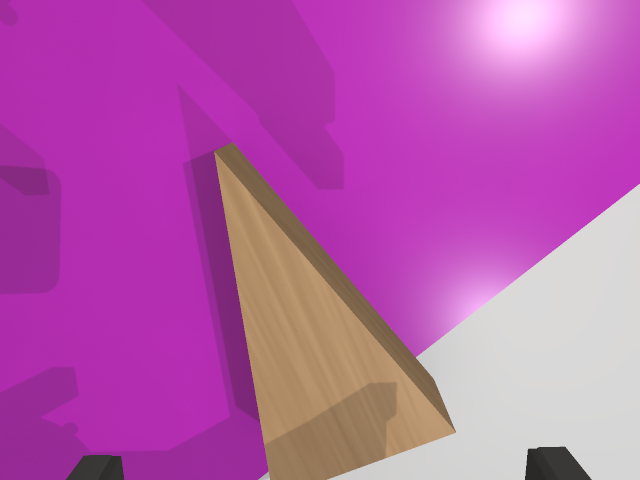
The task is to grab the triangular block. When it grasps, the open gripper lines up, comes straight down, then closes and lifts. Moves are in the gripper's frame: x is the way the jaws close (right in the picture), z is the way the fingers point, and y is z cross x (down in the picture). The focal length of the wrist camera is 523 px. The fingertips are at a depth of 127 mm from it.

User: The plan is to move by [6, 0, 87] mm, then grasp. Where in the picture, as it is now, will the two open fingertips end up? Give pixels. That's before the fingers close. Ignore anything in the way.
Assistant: [217, 326] and [457, 322]

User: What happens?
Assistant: It's held firmly, and lifts cleanly.

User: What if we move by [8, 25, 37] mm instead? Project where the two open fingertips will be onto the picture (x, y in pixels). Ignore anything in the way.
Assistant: [198, 463] and [499, 458]

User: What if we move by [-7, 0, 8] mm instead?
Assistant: [110, 455] and [486, 448]
